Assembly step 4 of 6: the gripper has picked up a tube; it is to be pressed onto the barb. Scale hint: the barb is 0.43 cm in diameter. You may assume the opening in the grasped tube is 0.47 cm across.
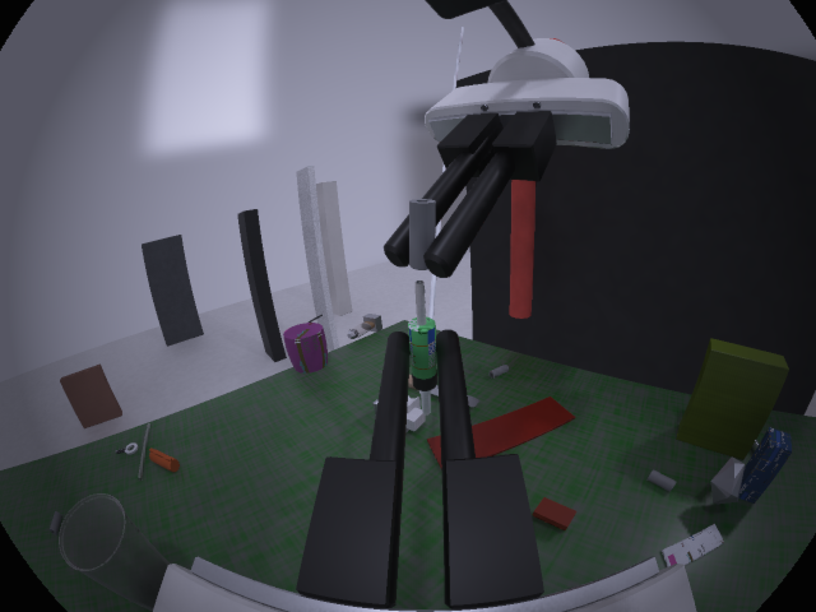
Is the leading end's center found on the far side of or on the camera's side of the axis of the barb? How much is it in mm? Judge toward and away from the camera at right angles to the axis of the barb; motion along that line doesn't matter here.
Far side, 0.5 mm
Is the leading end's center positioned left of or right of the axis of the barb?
Right
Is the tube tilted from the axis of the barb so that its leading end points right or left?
Left
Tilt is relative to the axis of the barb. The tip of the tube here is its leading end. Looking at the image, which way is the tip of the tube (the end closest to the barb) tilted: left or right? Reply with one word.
left
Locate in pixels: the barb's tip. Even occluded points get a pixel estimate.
[419, 282]
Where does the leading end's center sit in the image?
[421, 265]
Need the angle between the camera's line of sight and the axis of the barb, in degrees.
66.0°
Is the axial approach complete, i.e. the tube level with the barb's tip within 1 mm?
No
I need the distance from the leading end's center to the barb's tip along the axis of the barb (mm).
6.7 mm
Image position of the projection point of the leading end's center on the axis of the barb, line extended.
[418, 266]
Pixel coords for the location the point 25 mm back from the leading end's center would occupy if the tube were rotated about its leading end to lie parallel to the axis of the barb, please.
[418, 202]
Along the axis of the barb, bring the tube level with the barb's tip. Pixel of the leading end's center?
[422, 281]
